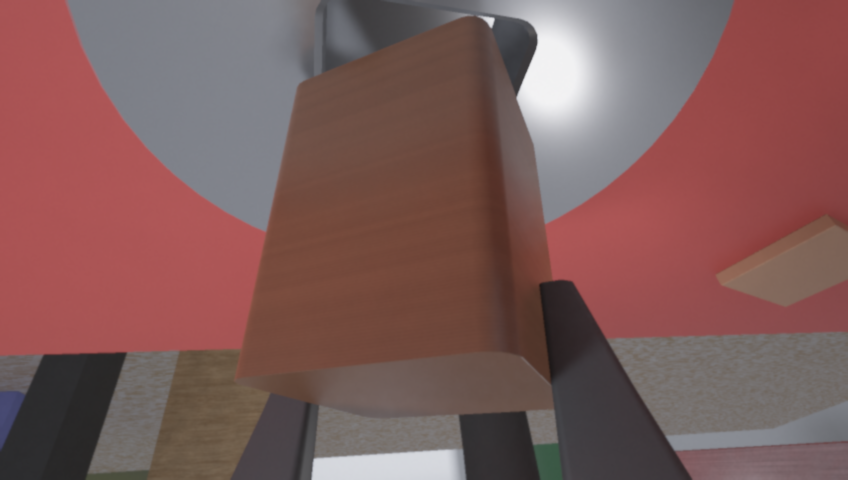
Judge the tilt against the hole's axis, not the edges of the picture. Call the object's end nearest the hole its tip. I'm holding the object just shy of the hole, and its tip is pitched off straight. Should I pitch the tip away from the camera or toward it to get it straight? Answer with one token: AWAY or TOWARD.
AWAY
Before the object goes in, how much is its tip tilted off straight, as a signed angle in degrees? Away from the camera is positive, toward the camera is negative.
-7°
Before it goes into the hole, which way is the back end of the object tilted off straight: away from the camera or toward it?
The back end is tilted 7° away from the camera.
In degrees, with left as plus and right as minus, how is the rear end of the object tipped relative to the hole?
+6°
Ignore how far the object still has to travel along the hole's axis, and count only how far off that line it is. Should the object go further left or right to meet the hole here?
left
